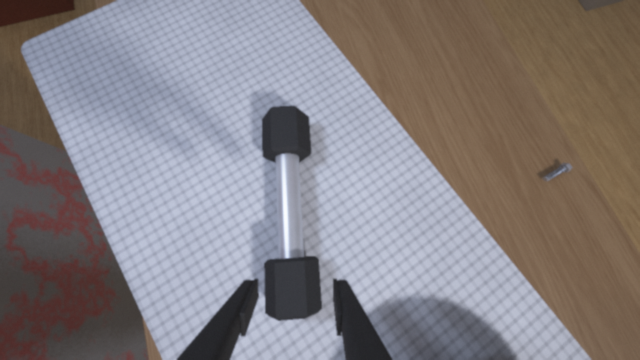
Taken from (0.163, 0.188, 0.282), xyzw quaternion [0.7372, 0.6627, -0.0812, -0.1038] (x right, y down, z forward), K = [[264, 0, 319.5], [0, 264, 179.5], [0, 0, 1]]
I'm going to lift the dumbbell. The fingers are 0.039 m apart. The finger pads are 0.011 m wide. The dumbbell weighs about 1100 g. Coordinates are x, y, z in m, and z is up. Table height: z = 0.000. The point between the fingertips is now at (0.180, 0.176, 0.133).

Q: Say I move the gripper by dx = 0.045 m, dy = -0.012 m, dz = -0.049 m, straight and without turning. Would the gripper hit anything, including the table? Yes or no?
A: No

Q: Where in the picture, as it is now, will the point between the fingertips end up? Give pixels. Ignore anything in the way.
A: (288, 352)

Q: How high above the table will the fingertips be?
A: 0.084 m
